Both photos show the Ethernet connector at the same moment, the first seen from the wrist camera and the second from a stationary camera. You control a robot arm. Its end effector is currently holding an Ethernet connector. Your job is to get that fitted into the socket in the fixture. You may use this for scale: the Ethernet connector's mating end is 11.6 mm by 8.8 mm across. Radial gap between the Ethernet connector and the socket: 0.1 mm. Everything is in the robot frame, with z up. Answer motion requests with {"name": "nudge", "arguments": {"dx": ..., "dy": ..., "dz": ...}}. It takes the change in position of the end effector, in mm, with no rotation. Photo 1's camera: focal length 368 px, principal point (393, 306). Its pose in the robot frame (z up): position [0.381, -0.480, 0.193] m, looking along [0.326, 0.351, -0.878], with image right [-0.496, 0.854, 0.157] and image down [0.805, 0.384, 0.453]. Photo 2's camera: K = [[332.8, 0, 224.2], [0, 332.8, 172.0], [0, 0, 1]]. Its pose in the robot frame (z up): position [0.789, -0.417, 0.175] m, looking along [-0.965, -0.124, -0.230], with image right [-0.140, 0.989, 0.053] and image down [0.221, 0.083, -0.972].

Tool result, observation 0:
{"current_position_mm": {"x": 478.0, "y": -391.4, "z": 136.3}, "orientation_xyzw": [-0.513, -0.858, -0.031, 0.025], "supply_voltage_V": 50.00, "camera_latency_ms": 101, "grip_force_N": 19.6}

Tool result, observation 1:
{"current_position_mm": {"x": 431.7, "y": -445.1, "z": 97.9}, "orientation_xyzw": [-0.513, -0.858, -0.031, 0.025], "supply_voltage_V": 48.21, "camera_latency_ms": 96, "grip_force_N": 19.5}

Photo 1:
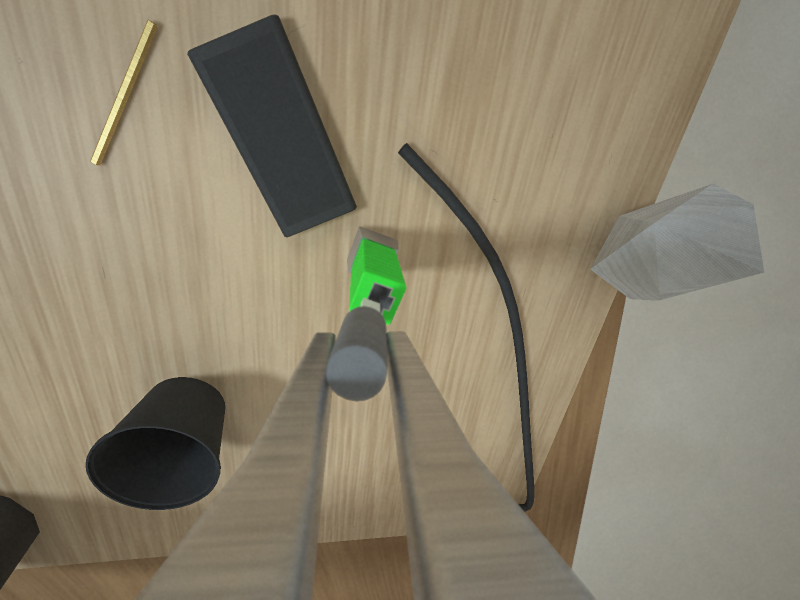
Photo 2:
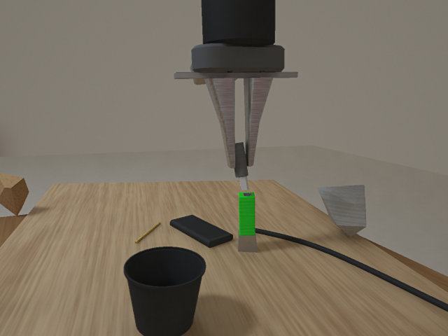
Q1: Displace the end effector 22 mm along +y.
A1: {"name": "nudge", "arguments": {"dx": 0.0, "dy": 22.0, "dz": 0.0}}

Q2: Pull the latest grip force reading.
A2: 19.5 N
